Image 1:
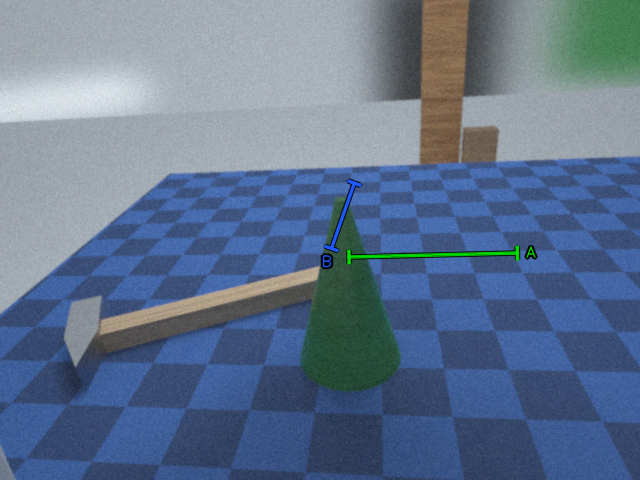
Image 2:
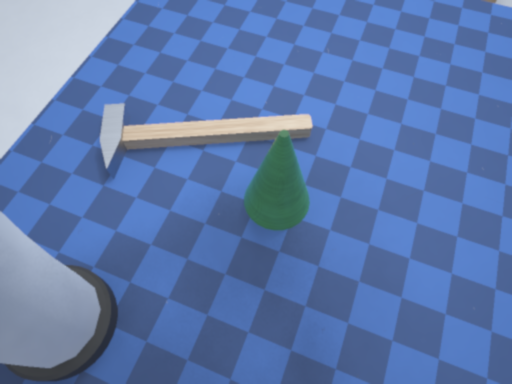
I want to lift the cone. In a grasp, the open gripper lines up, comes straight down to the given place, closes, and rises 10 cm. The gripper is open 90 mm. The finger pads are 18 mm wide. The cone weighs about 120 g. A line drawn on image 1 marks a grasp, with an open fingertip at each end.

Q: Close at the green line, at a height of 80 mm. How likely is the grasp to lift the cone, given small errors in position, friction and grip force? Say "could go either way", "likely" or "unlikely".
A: unlikely
